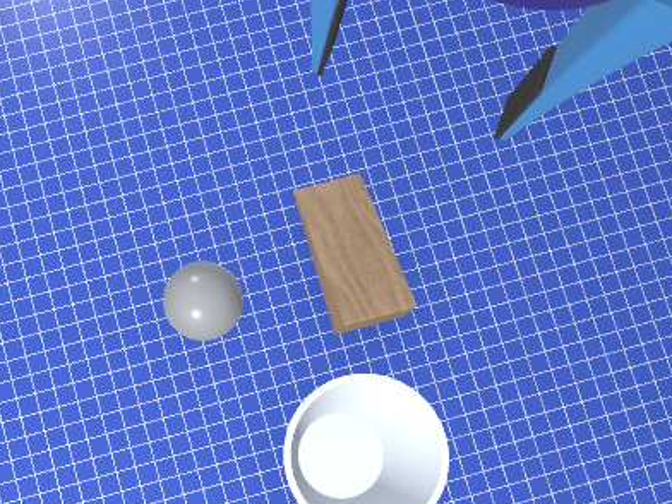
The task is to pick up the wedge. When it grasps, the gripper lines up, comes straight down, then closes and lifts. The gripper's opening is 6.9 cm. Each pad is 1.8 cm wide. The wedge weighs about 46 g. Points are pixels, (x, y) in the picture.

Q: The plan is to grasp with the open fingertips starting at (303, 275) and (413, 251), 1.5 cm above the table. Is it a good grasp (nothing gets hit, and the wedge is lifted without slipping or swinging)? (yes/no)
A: yes
